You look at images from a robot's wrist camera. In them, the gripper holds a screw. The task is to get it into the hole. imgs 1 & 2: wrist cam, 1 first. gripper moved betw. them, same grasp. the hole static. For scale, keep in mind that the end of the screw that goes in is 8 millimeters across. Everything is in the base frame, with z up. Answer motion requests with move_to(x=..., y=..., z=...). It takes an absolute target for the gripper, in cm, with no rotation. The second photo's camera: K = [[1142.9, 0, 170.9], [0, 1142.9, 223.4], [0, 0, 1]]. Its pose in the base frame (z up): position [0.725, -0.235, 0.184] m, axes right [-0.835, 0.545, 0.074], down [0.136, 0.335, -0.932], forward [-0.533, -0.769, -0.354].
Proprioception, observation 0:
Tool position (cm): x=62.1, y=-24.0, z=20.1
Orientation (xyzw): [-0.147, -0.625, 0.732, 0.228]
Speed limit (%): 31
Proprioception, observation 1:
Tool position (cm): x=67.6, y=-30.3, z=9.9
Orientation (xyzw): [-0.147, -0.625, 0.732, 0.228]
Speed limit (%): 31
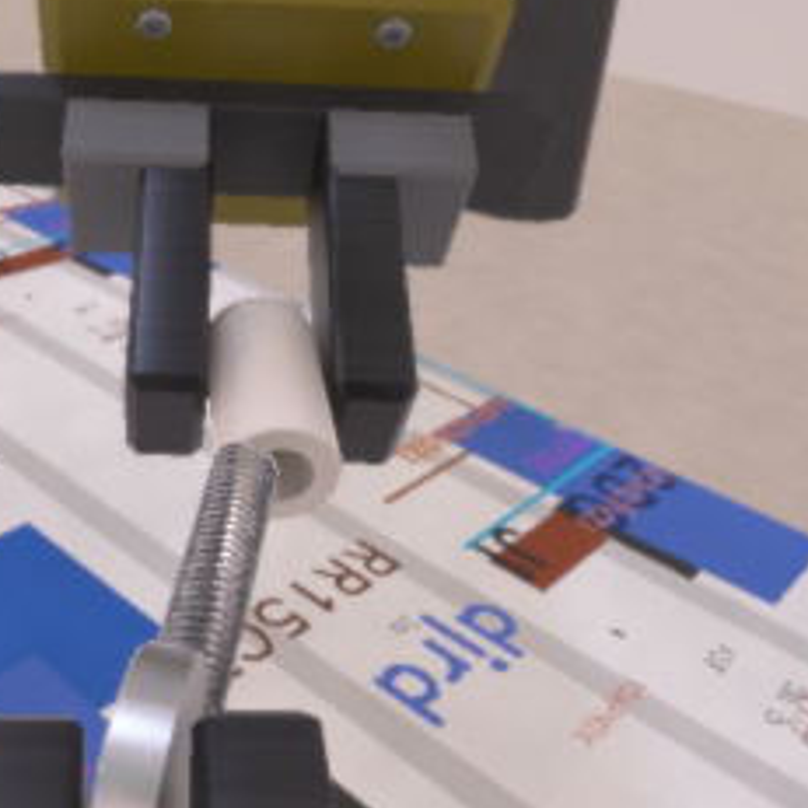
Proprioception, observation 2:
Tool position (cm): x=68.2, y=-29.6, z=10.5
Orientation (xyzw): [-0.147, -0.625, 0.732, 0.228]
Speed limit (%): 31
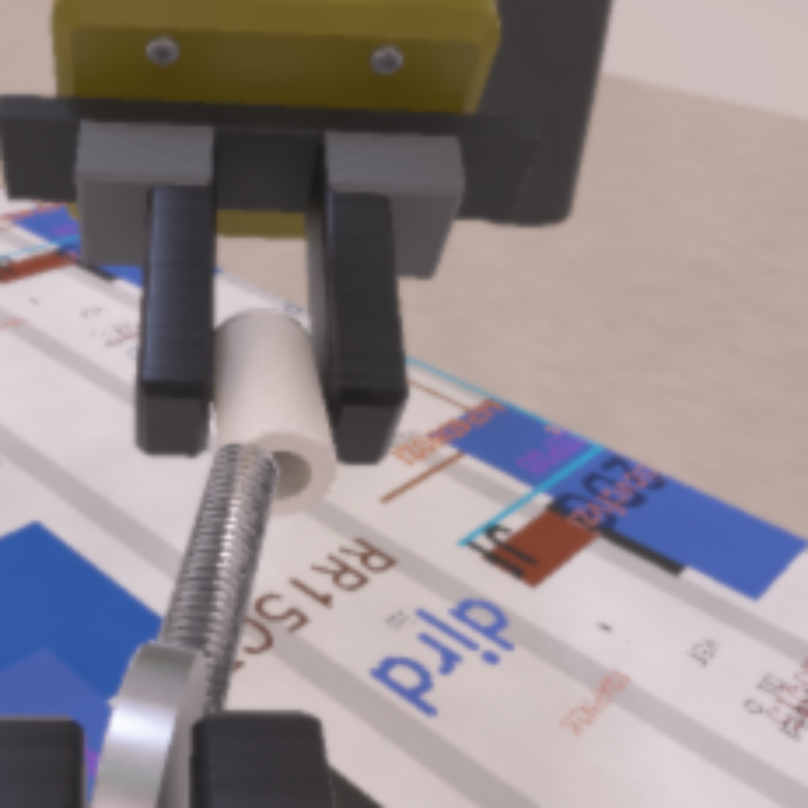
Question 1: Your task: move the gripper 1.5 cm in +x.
move_to(x=69.7, y=-29.6, z=10.5)
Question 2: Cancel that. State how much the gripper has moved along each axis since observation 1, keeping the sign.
x=0.6, y=0.7, z=0.6
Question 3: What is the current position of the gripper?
x=68.2, y=-29.6, z=10.5
